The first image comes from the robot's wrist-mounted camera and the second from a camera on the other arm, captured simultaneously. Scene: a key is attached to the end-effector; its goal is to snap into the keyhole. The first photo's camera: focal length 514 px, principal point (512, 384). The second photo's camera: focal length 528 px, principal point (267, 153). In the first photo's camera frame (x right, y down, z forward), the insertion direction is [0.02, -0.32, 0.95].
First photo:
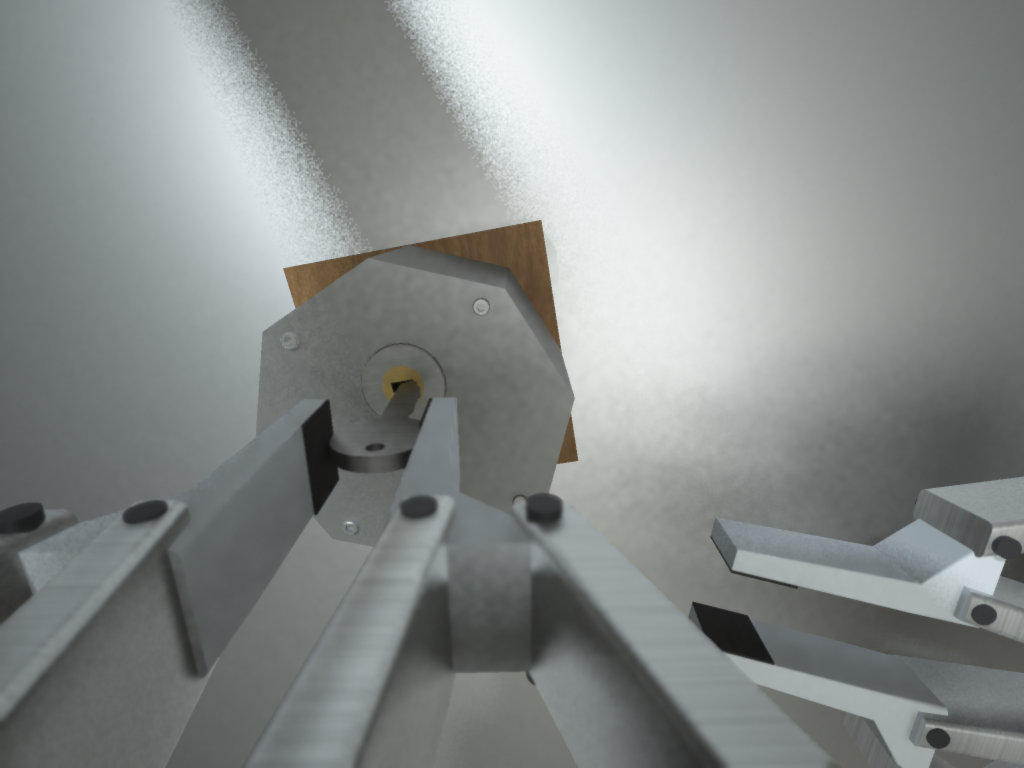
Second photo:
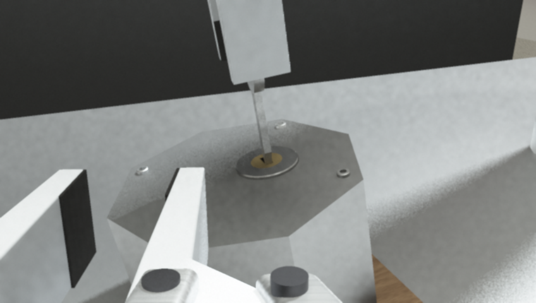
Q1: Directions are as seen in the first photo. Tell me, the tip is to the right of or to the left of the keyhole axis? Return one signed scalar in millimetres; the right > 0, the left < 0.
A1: 3.1
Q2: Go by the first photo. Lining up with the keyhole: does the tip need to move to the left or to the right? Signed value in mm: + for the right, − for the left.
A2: -3.1
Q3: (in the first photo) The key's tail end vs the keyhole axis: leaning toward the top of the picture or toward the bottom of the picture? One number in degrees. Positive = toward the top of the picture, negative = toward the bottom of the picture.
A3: 0.9
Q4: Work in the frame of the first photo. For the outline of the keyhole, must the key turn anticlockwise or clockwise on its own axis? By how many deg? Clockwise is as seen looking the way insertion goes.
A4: anticlockwise, 9.6 degrees
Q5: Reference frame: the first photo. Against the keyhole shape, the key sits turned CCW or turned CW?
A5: CW
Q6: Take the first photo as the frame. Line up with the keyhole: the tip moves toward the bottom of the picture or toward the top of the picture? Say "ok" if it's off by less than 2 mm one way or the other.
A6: ok
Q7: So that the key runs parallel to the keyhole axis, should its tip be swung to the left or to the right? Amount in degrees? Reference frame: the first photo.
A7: right, 1.9 degrees
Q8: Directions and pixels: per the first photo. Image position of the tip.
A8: (413, 385)
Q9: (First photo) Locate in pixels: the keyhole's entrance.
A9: (403, 385)
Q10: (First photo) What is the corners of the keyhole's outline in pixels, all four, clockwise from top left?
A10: (390, 382), (413, 379), (415, 388), (393, 392)
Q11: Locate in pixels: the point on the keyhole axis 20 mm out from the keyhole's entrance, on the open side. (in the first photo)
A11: (386, 410)
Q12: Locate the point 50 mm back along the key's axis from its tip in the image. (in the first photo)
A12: (372, 461)
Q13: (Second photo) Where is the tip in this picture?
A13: (268, 163)
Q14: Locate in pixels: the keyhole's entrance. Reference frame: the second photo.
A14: (266, 160)
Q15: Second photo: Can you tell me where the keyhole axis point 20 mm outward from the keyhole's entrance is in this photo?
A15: (257, 113)
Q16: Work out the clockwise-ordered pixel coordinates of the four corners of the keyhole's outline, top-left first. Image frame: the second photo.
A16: (259, 158), (266, 156), (273, 162), (266, 164)
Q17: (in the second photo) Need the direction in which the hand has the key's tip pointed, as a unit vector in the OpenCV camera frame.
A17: [0.15, 0.87, 0.47]
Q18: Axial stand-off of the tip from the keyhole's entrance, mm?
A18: 0.2 mm
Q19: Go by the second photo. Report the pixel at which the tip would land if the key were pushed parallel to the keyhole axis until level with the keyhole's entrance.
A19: (268, 163)
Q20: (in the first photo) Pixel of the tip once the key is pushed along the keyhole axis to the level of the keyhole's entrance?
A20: (413, 385)
